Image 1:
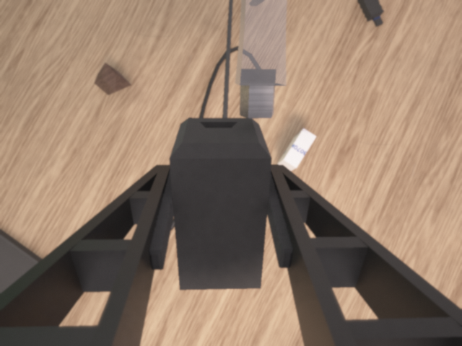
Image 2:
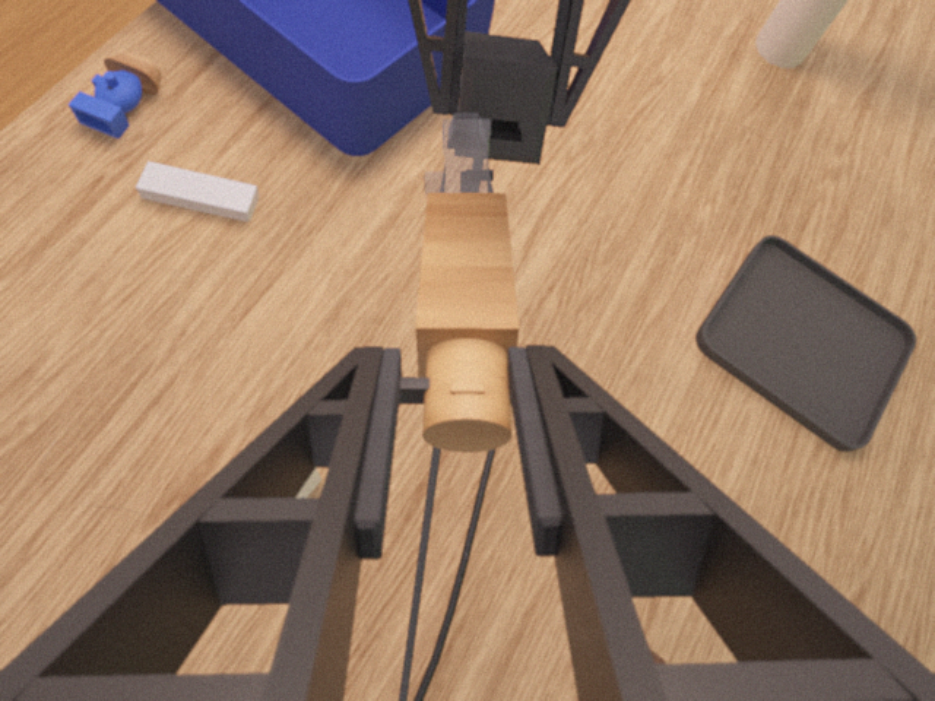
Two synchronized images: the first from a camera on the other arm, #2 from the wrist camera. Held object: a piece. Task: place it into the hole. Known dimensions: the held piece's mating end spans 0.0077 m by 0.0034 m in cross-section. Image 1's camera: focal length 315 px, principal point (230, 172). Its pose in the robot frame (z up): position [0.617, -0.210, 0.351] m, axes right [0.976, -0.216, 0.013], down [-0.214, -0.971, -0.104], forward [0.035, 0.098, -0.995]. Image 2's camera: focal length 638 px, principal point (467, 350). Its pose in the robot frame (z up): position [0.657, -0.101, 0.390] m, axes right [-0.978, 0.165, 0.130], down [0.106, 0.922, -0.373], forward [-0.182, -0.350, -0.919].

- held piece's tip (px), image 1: (258, 117)
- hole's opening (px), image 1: (218, 124)
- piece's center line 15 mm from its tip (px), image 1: (261, 42)
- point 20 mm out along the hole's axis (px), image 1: (218, 26)
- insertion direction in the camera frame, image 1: [-0.02, 0.89, 0.46]
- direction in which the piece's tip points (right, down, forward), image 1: [-0.01, 0.94, 0.34]
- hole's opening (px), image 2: (504, 130)
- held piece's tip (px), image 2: (466, 120)
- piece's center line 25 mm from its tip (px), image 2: (466, 176)
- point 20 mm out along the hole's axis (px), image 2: (511, 160)
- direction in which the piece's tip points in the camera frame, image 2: [0.00, -0.67, 0.74]
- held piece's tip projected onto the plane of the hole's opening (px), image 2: (465, 117)
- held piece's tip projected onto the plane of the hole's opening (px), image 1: (257, 127)
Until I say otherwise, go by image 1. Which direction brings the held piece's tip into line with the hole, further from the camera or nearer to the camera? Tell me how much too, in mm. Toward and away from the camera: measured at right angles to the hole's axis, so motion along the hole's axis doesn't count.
further, 1.2 mm
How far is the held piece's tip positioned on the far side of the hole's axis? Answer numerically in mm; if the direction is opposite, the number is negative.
-1.2
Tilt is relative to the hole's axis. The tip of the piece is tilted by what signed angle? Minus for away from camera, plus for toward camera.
+7°
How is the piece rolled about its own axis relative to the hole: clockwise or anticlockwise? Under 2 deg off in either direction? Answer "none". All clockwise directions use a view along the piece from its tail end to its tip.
anticlockwise
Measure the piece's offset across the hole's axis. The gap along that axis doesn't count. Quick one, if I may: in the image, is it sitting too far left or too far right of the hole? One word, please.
right
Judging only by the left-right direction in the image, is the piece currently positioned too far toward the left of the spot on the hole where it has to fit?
No
